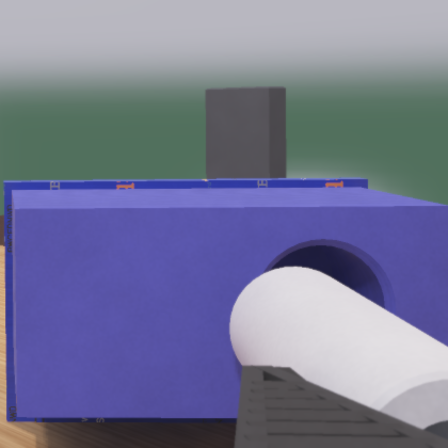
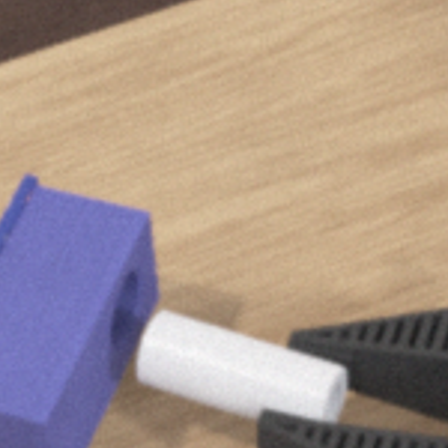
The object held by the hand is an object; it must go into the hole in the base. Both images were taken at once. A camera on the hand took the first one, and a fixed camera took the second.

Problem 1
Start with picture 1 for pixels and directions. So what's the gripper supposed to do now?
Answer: Tilt the object's rear end 4.0° to the right, pivoting on its tip. Move the object 10.3 mm to the right and 0.7 mm toward the top of the picture. Then slide it straight in.
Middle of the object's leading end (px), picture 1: (294, 329)
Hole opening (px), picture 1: (323, 309)
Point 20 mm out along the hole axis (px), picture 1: (371, 338)
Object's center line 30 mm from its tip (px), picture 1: (356, 386)
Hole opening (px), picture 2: (127, 311)
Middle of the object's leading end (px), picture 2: (153, 347)
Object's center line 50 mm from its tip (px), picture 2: (304, 395)
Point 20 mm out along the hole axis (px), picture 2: (187, 326)
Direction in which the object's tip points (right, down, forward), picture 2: [-0.90, -0.27, 0.33]
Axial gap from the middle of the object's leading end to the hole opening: 12.6 mm
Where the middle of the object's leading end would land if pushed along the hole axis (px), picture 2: (115, 337)
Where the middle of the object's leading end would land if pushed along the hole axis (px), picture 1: (271, 312)
